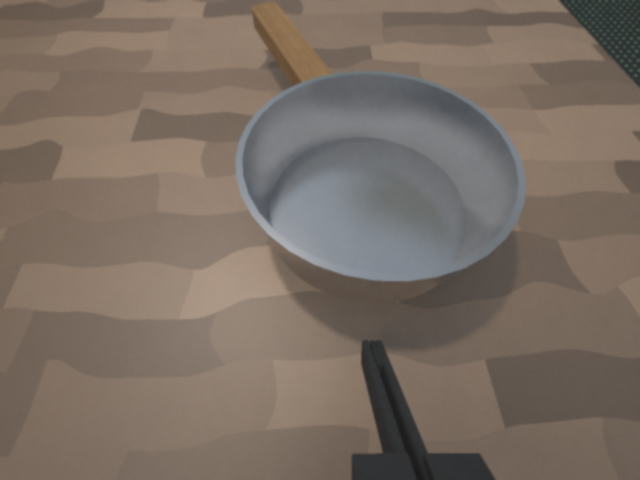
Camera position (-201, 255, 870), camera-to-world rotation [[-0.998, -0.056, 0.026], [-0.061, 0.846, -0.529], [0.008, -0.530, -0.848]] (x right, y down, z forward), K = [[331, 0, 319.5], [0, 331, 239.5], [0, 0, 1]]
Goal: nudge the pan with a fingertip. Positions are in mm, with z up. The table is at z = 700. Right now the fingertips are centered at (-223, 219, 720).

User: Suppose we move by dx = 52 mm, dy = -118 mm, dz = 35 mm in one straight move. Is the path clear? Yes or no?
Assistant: No

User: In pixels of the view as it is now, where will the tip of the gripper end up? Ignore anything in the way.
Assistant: (279, 110)

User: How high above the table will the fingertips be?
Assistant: 54 mm

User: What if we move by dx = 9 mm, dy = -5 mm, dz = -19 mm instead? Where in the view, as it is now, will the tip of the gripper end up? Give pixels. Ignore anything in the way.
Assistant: (348, 351)

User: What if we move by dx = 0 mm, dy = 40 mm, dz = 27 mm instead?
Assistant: (386, 467)

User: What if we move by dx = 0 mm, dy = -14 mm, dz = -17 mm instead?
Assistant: (366, 333)
